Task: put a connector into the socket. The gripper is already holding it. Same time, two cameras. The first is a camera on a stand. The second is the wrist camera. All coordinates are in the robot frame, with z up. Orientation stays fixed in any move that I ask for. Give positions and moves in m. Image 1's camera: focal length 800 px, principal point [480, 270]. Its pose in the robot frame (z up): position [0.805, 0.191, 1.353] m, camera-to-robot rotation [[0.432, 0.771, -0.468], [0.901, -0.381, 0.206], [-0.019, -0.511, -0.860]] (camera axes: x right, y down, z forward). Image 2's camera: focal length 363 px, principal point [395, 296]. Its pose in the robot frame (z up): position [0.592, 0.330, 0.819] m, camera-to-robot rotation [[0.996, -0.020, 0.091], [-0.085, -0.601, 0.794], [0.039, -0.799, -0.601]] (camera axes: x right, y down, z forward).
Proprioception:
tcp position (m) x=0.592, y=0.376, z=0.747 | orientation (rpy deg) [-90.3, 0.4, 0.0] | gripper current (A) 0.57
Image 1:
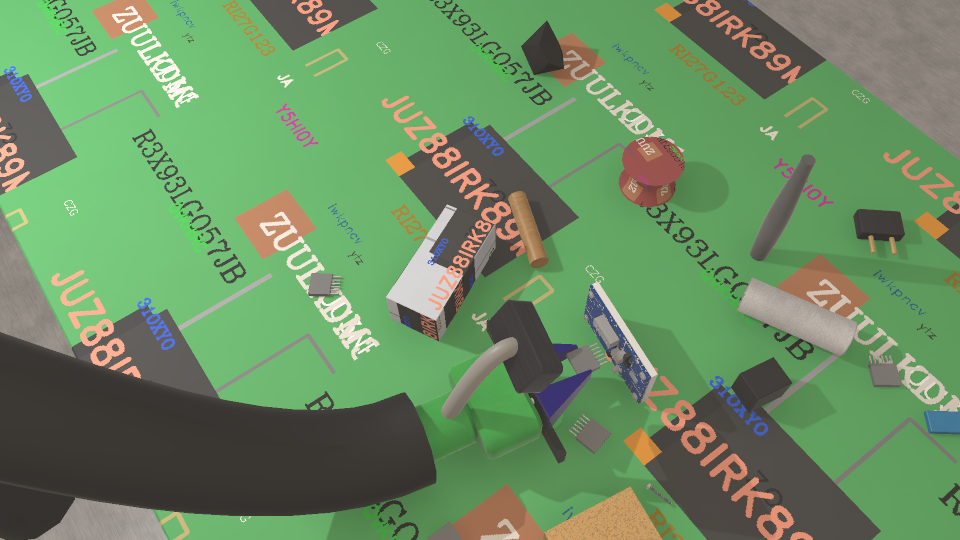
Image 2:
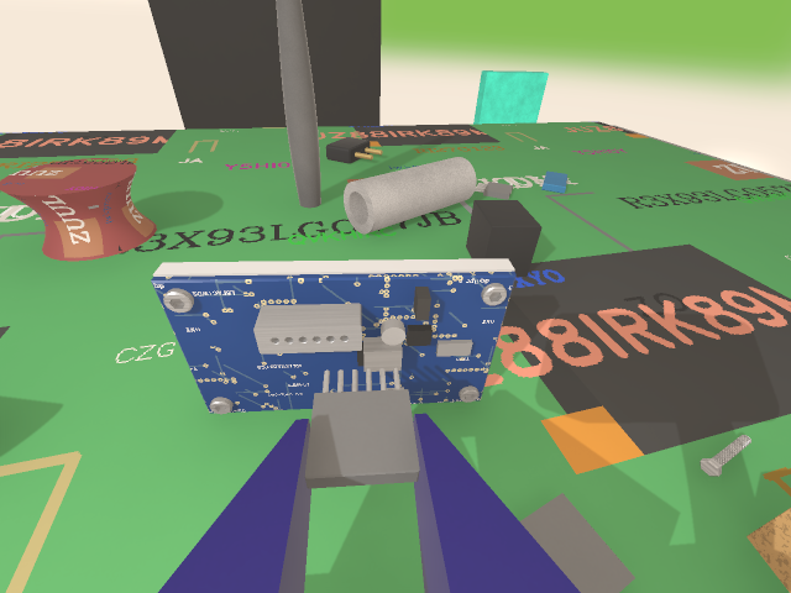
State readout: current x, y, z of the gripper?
x=0.592, y=0.376, z=0.747
